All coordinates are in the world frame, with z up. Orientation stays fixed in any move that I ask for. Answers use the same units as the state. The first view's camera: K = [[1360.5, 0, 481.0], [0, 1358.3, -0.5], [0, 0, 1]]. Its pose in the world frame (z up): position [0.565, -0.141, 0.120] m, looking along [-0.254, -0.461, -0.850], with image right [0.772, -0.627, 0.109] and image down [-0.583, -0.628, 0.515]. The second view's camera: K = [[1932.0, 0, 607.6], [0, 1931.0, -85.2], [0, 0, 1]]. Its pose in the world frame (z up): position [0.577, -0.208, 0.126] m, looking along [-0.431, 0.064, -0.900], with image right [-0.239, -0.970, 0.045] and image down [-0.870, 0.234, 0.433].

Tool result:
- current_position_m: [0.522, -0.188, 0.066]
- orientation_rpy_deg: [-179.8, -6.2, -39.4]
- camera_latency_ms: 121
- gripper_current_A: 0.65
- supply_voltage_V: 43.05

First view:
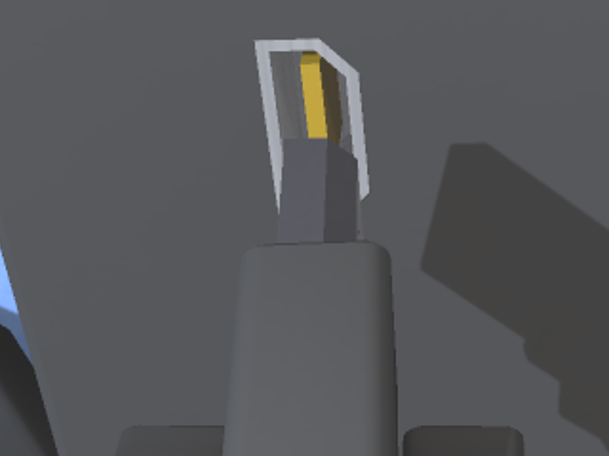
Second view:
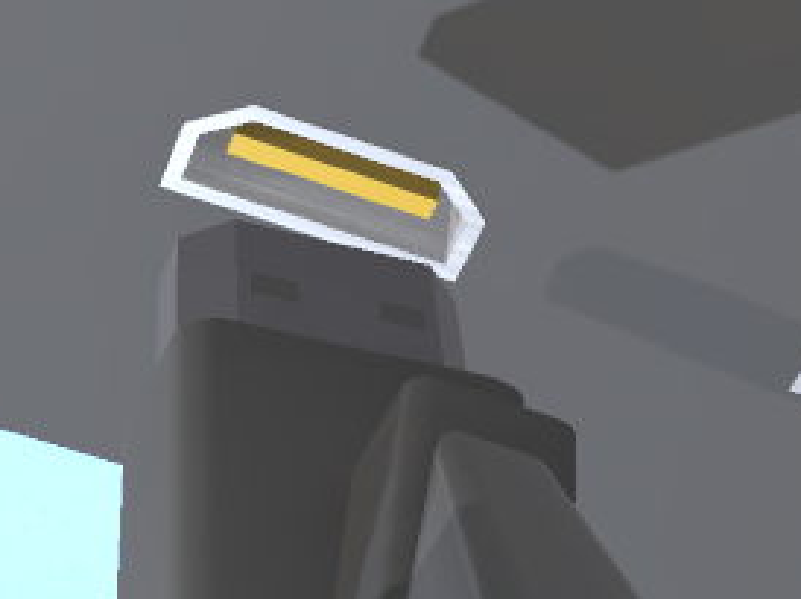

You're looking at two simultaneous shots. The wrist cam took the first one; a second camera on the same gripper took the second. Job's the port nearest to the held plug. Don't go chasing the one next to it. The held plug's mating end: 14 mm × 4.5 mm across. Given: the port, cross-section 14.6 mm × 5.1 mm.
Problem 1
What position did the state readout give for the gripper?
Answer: [0.522, -0.188, 0.066]
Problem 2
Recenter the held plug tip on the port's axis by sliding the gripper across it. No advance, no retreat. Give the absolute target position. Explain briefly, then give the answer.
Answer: Now at [0.522, -0.188, 0.066]
Move by [-0.001, 0.001, 0.000]
x: 0.522 - 0.001 = 0.521
y: -0.188 + 0.001 = -0.187
z: 0.066 + 0.000 = 0.066
Answer: [0.521, -0.187, 0.066]
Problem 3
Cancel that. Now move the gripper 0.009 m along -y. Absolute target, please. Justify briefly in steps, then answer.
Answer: Now at [0.522, -0.188, 0.066]
Move by [0.000, -0.009, 0.000]
x: 0.522 + 0.000 = 0.522
y: -0.188 - 0.009 = -0.197
z: 0.066 + 0.000 = 0.066
Answer: [0.522, -0.197, 0.066]
